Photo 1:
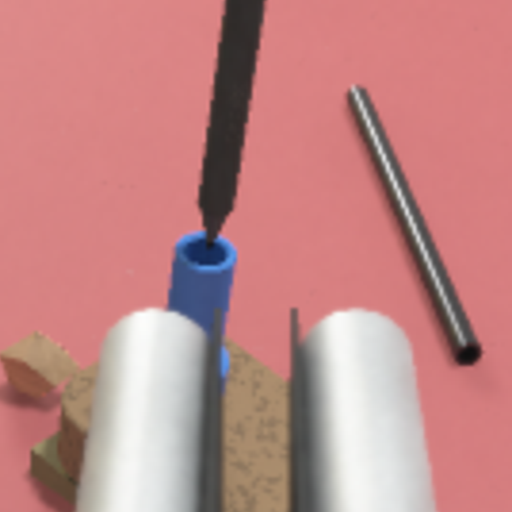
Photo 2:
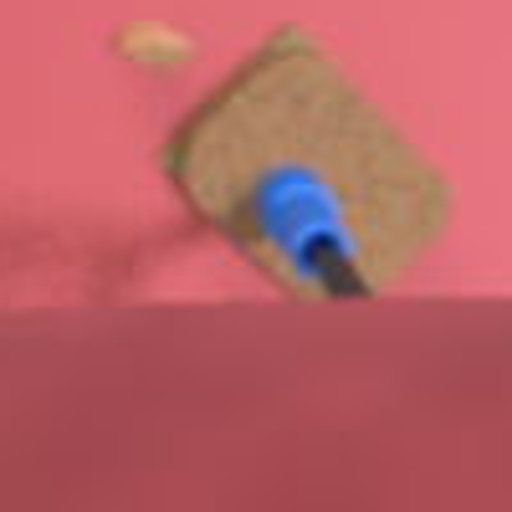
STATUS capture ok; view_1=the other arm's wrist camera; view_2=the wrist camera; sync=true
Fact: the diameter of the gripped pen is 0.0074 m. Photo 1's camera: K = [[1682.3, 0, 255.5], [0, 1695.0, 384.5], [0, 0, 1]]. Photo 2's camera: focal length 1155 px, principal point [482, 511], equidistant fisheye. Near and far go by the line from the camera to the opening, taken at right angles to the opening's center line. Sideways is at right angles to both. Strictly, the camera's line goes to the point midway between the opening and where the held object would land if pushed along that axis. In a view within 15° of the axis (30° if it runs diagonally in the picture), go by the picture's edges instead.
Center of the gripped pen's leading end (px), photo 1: [209, 249]
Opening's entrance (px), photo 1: [206, 250]
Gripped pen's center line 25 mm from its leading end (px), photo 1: [224, 146]
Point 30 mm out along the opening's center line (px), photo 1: [224, 124]
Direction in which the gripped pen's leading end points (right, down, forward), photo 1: [-0.13, 0.73, 0.67]
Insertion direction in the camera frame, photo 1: [-0.13, 0.73, 0.67]
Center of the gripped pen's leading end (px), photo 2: [324, 251]
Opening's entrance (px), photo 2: [321, 252]
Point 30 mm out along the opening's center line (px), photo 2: [346, 296]
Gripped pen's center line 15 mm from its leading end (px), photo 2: [336, 272]
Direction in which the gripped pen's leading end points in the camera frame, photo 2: [-0.28, -0.47, 0.84]
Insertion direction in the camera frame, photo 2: [-0.28, -0.47, 0.84]
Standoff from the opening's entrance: 0 mm
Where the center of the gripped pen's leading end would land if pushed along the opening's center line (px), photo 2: [324, 251]
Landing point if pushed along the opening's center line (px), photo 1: [209, 250]
